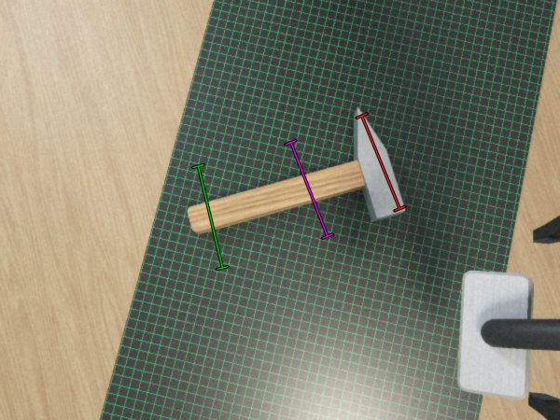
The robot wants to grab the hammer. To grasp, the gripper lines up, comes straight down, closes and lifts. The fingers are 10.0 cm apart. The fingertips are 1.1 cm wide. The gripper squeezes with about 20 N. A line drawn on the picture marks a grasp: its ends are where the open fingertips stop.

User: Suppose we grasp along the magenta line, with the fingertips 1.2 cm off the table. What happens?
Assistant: It swings in the fingers, since they grip too far from its center of mass.
